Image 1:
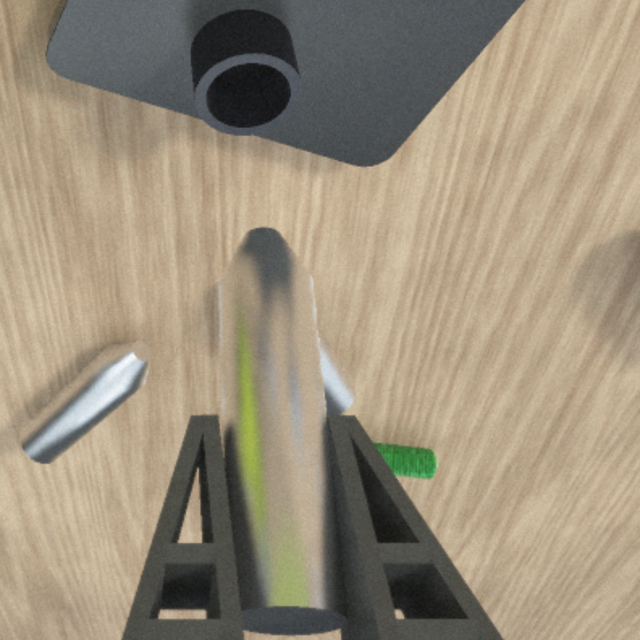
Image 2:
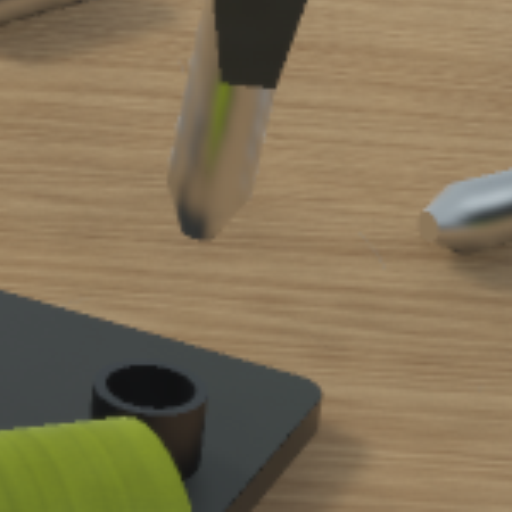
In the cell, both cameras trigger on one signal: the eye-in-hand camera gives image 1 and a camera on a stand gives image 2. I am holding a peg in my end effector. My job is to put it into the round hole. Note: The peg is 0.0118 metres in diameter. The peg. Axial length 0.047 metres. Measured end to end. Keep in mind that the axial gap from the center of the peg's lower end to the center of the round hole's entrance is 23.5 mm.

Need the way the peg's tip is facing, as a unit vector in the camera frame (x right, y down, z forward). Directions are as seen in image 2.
[-0.18, 0.94, 0.30]

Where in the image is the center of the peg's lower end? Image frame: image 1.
(262, 238)

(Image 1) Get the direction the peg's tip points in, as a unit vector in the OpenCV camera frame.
[0.05, -0.79, 0.62]

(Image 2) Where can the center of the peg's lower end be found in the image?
(198, 231)

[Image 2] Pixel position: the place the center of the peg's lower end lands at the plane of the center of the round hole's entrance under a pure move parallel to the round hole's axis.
(182, 390)

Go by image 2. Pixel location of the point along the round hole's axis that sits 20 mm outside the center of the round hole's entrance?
(164, 251)

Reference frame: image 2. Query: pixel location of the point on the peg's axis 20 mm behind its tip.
(228, 97)

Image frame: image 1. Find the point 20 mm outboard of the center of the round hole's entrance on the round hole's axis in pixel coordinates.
(263, 196)

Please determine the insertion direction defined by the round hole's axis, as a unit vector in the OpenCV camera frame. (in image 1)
[0.00, -0.72, 0.69]

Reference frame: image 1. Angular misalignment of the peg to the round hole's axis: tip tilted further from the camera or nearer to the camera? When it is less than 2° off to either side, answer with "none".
nearer

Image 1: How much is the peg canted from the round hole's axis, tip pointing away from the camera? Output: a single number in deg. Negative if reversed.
-5

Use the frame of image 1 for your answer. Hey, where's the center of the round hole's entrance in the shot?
(248, 96)

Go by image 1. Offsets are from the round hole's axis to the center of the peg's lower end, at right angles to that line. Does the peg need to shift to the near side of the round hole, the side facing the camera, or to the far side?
near

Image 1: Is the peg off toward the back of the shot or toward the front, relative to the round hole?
Toward the back

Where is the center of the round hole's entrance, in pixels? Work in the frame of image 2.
(150, 386)

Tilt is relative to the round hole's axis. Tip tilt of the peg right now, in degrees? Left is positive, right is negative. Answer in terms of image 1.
-4°

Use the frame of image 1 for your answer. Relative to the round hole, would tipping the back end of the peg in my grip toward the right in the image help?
Yes

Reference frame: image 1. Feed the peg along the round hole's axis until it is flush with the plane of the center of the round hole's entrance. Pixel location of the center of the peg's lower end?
(244, 118)

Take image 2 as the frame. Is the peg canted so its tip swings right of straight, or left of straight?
Left

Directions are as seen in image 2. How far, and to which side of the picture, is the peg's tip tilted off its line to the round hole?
6° to the left
